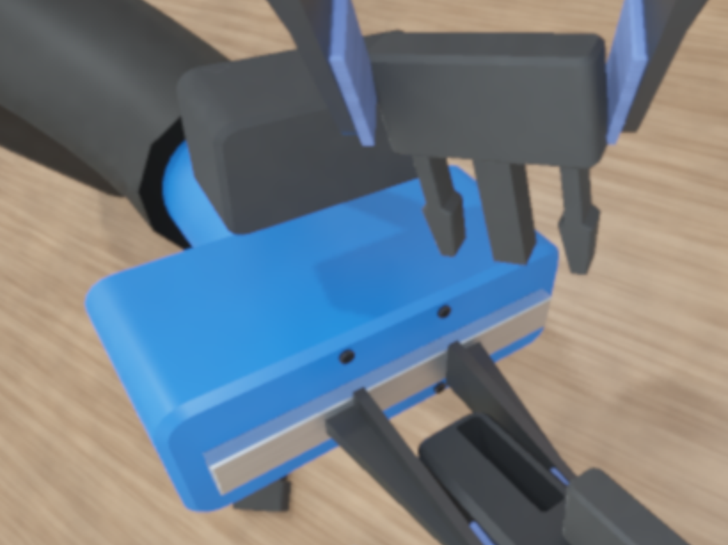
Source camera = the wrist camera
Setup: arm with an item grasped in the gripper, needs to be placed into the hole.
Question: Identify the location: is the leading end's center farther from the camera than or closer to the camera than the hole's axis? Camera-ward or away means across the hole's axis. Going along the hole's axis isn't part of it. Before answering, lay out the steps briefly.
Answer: Leading end at (515, 253), hole at (507, 460)
Gap along the axis ≈ 65.2 mm
Pushed straight in, it lands at (511, 451)
Its miss has a component of 9.0 px farther from the camera
Scale that way ≈ 2.8 px/mm
Offset = 9.0 / 2.8 = 3.2 mm
Final answer: Farther
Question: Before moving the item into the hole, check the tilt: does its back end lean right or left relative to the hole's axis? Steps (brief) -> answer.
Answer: Leading end at (515, 253)
30 mm back along its center line: (493, 131)
If it were straight, that would be at (518, 118)
The difference has a component of 24.3 px left
At about 5.35 px/mm, that's 24.3 / 5.35 = 4.5 mm
Its back end leans asin(4.5 / 30) = 9° that way, so its leading end points right
Final answer: Left
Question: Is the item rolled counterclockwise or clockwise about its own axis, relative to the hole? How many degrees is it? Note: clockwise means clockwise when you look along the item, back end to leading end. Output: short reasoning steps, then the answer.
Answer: Across its leading end, its midline runs from (446, 244) to (591, 263)
Matched to the hole, that would run from (468, 222) to (570, 289)
So it's rolled about 29° counterclockwise
Final answer: 29° counterclockwise
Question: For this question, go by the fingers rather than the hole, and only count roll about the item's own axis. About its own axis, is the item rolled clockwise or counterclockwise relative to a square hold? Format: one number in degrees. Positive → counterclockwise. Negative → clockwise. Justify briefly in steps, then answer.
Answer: Across its leading end, its midline runs from (446, 244) to (591, 263)
Square in the fingers, that would run from (439, 263) to (593, 243)
So it's rolled about 22° clockwise
Final answer: -22
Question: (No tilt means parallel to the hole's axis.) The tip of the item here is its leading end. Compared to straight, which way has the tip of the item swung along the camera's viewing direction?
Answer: Away from the camera
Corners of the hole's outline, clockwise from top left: (454, 427), (477, 414), (566, 497), (543, 514)
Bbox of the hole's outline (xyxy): [454, 414, 566, 514]
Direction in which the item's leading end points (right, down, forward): [0.15, 0.68, 0.72]
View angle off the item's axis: 50°
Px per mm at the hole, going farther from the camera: 2.8
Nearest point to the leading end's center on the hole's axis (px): (510, 261)
